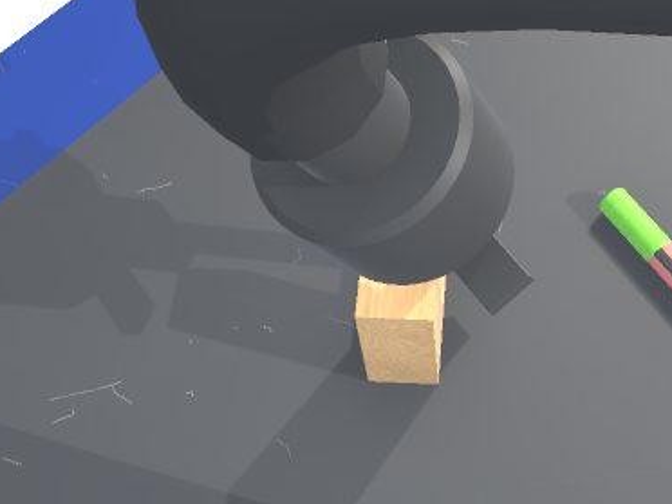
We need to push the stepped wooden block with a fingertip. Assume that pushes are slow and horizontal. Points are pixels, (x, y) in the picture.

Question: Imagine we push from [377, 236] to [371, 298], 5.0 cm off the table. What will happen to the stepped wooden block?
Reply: It slides, and turns counterclockwise by about 40° (seen from above).

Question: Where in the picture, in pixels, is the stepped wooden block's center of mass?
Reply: [404, 309]

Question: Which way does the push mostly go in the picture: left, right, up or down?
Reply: down
